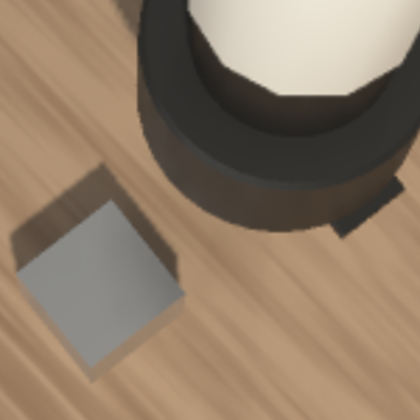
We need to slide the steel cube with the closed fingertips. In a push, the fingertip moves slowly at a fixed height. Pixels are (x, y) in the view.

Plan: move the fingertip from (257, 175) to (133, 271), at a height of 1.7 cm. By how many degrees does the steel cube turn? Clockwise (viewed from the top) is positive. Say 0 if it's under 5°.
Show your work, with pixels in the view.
In the view, it goes mostly left.
The center of mass is at (101, 293).
The push's line passes through the center of mass.
Pushing left, through the center of mass, slides it with almost no turn.
Answer: 0
